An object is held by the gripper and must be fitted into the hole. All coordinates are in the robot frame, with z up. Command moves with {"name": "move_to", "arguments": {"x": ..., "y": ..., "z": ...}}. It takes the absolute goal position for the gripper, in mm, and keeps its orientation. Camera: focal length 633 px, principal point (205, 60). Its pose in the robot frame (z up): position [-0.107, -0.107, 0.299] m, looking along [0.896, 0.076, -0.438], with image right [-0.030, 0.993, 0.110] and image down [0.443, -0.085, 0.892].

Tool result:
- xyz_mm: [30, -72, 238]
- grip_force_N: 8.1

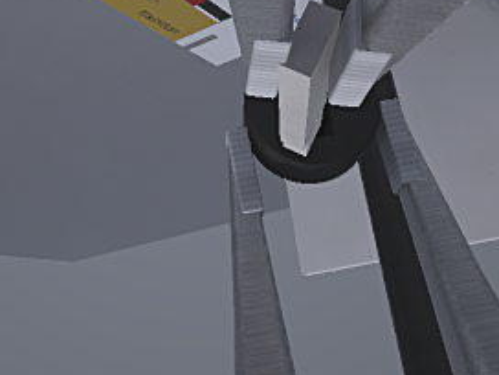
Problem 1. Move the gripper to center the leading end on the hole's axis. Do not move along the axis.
{"name": "move_to", "arguments": {"x": 29, "y": -64, "z": 230}}
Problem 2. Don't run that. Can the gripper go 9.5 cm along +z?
{"name": "move_to", "arguments": {"x": 30, "y": -72, "z": 333}}
